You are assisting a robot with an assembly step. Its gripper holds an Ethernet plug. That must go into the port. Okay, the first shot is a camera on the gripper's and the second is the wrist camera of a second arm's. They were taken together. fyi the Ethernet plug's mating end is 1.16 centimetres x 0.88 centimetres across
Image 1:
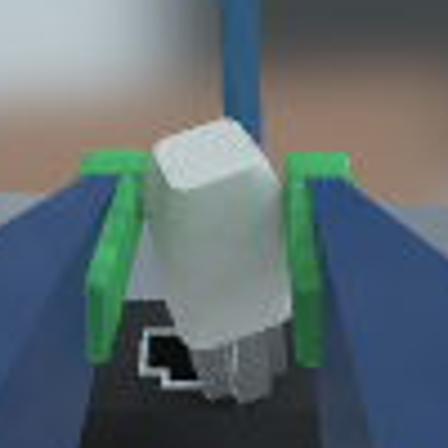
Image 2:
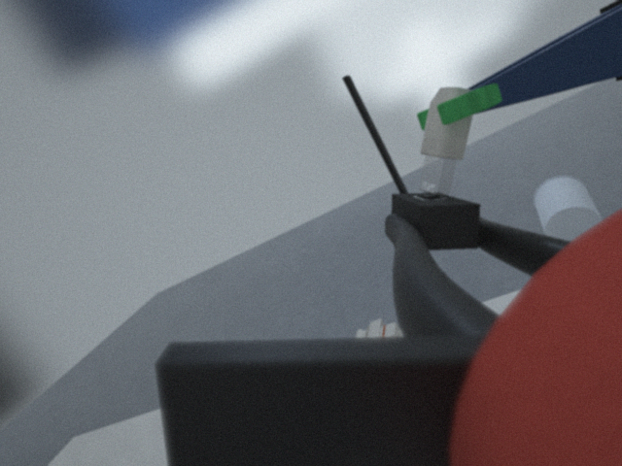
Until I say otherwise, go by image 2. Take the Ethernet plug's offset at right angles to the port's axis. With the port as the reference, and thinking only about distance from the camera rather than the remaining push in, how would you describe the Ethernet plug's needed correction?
Closer to the camera
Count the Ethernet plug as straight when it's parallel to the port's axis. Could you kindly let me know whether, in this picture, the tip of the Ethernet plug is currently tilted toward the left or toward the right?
The tip is tilted toward the left.
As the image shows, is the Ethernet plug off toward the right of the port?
Yes
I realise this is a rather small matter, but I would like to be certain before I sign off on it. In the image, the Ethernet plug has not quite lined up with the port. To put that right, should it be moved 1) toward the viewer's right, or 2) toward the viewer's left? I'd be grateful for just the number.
2
